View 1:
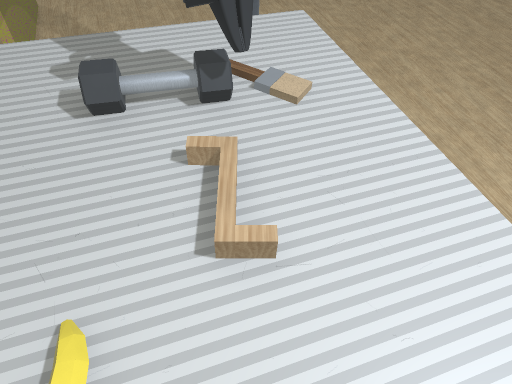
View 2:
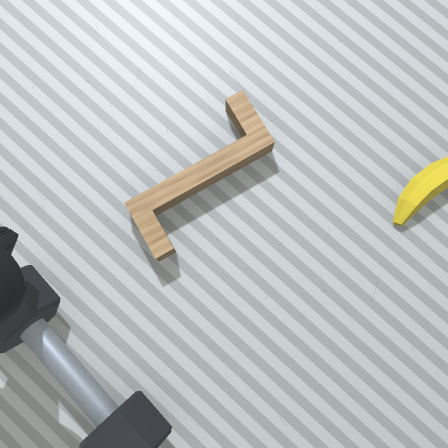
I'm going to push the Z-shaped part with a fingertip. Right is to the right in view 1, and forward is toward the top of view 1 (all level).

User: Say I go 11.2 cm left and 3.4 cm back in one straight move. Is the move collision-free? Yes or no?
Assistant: Yes
